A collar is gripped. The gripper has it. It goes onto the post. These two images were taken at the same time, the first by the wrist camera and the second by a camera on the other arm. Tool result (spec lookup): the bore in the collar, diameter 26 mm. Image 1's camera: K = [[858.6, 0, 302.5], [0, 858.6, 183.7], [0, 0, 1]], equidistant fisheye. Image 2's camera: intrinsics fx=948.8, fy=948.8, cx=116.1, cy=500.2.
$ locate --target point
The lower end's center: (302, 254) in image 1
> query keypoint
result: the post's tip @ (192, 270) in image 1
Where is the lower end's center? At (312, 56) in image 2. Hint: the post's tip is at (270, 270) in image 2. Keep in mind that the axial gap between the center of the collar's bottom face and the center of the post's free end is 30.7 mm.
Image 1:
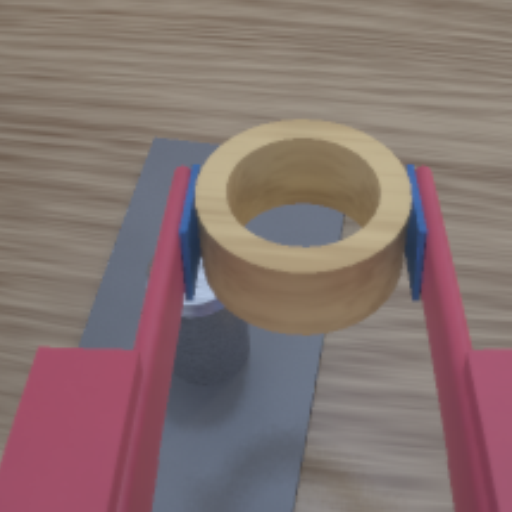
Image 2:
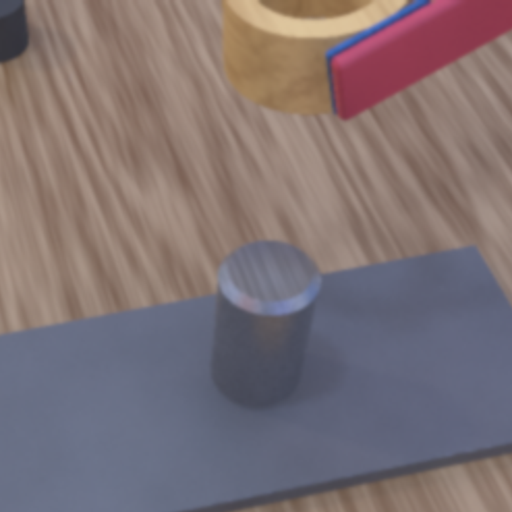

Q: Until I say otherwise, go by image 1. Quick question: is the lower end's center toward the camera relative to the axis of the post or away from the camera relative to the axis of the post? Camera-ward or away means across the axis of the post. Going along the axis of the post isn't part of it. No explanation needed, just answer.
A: Toward
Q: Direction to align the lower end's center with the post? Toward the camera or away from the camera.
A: Away
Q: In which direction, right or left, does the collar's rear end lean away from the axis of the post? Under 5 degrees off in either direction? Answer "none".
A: none
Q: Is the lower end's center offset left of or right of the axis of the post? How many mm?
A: Right, 22.2 mm
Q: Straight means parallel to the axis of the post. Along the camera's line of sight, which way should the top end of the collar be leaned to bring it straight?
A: Toward the camera
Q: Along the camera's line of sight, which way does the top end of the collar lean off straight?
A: Away from the camera
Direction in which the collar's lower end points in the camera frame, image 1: [-0.01, 0.72, 0.70]
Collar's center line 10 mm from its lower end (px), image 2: (315, 10)
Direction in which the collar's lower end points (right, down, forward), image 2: [0.11, 0.50, 0.86]
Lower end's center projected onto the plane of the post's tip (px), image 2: (293, 177)
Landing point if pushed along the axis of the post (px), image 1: (302, 340)
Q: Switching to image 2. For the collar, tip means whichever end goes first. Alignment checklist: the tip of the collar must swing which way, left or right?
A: left
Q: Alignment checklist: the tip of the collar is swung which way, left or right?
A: right
